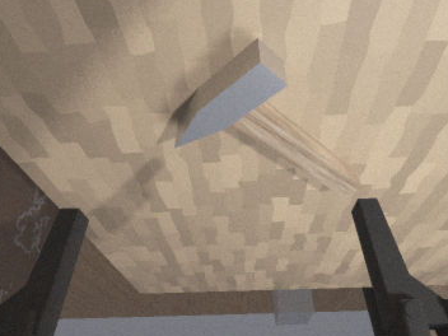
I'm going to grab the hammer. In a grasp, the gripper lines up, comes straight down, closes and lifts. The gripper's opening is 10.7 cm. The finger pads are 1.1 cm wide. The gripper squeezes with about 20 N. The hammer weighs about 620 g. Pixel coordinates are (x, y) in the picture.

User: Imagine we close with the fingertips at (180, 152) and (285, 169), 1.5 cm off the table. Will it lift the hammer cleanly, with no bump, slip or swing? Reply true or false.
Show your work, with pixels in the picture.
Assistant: Way in: clear.
Between the pads: nothing. They close 1.3 cm to the side of it.
Answer: false
